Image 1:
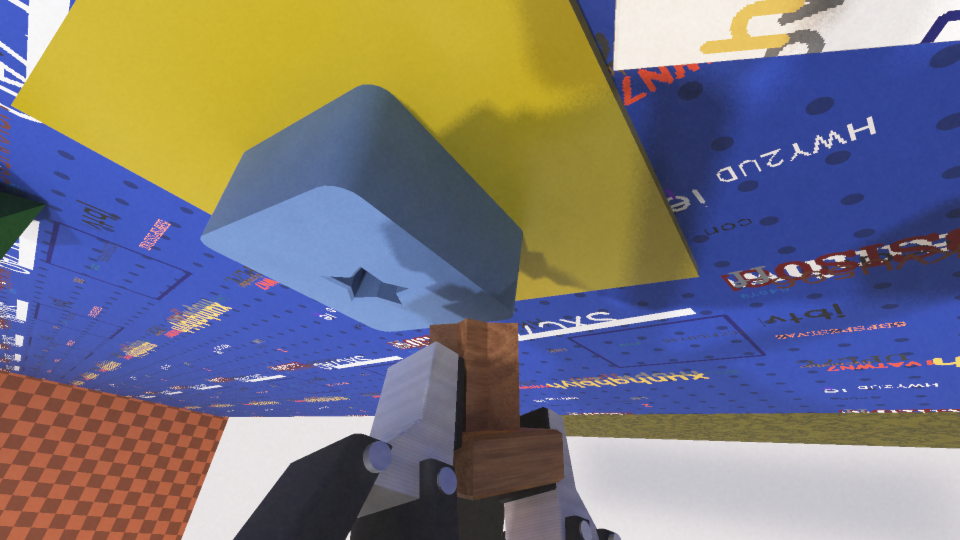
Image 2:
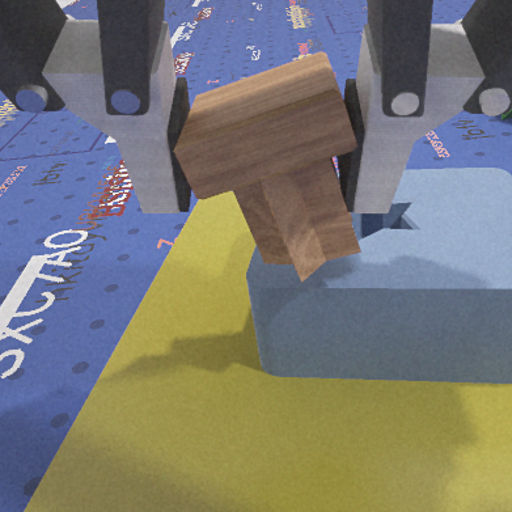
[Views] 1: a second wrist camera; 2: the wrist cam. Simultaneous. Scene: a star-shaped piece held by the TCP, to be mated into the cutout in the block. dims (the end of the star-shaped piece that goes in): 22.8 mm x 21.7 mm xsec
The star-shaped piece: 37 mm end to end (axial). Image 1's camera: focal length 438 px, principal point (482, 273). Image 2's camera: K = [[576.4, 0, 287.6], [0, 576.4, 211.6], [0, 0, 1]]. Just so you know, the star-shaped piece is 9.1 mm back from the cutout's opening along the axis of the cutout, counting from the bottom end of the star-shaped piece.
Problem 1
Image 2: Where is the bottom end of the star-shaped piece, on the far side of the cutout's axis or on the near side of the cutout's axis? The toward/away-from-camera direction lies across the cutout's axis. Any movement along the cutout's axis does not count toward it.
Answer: near side
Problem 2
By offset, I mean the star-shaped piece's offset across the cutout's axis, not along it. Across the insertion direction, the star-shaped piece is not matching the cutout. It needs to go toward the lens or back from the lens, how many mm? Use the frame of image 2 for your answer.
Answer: Back from the lens, 29 mm.
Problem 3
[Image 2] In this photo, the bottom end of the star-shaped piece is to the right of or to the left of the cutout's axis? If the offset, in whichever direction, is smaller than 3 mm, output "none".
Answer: left
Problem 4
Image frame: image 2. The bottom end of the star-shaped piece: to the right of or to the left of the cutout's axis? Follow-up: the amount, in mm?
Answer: left, 15 mm
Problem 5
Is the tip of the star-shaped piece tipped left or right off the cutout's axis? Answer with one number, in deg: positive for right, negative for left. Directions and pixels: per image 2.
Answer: 13
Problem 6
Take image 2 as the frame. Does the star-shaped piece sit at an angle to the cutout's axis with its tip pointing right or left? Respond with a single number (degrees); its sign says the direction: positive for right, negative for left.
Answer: 13
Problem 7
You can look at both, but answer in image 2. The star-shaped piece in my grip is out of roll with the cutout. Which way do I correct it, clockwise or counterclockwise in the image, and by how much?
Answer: Clockwise, by 10°.
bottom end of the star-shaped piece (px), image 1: (475, 326)
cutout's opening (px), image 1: (371, 289)
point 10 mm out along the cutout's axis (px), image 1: (361, 321)
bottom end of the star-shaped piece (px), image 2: (315, 248)
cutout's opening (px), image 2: (374, 213)
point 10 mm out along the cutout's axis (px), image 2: (373, 180)
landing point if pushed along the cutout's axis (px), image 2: (318, 281)
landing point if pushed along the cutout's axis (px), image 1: (480, 294)
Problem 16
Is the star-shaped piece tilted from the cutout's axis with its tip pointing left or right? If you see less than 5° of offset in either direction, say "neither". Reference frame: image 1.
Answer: left
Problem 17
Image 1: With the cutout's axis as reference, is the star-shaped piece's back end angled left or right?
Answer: right
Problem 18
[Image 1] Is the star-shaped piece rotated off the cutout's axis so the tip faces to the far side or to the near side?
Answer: near side
